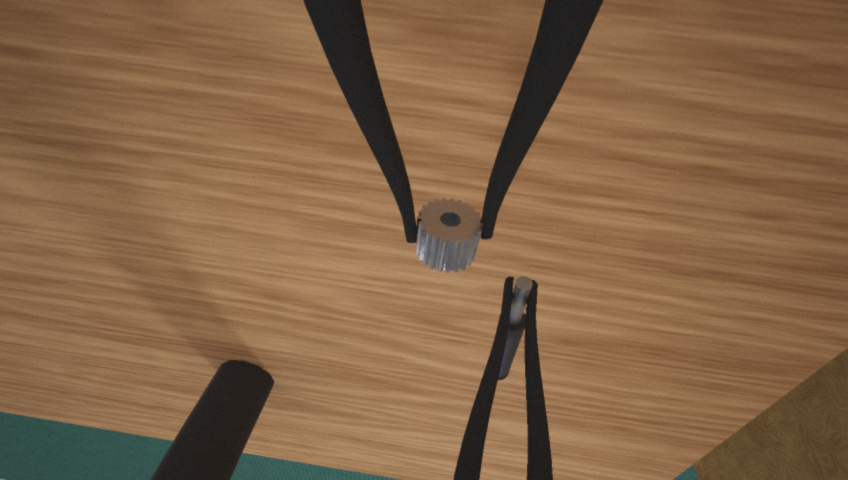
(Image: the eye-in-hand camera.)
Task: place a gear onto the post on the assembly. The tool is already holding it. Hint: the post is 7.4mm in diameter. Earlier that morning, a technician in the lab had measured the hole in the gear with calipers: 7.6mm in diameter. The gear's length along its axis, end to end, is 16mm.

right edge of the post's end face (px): (532, 284)
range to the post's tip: 17.1 cm
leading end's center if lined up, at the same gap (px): (535, 243)
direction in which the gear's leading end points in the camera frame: [-0.08, 0.69, 0.72]

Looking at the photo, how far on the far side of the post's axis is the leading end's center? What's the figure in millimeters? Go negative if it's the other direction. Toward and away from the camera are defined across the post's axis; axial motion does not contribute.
-9.1

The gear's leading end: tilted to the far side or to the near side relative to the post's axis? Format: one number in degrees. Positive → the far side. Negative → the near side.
-6

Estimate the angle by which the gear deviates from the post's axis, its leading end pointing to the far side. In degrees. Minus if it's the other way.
-6
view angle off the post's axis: 34°
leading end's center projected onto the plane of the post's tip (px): (445, 287)
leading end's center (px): (445, 249)

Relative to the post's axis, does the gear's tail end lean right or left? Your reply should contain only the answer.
right

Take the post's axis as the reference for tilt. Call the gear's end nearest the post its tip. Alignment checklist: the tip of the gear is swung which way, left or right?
left
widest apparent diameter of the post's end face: 17 px
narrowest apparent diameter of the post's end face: 14 px
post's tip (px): (524, 282)
